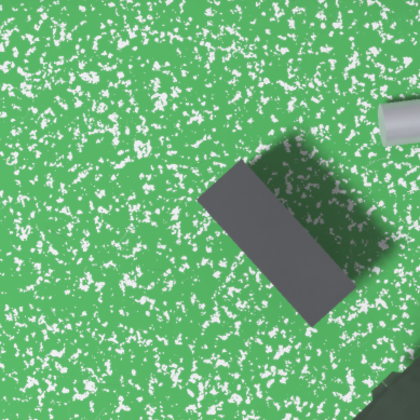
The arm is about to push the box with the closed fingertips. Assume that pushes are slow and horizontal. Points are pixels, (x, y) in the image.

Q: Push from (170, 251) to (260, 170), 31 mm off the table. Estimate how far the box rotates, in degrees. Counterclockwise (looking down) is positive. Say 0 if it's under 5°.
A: -43
